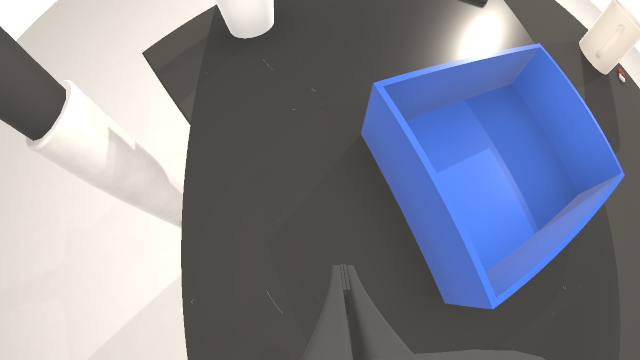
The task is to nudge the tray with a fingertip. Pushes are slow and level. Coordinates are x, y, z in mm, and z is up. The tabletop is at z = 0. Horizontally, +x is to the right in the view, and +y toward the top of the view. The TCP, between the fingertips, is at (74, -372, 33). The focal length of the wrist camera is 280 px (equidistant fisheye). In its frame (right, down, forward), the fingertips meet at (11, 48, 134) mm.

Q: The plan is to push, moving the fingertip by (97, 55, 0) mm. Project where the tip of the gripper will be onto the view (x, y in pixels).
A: (492, 173)

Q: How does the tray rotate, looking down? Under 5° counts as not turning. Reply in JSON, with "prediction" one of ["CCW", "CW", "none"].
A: {"prediction": "none"}

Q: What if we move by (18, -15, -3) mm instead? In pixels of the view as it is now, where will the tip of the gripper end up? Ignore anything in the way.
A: (376, 303)

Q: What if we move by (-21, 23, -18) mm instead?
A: (303, 237)

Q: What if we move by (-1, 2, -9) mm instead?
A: (339, 272)

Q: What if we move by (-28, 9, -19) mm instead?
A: (291, 261)
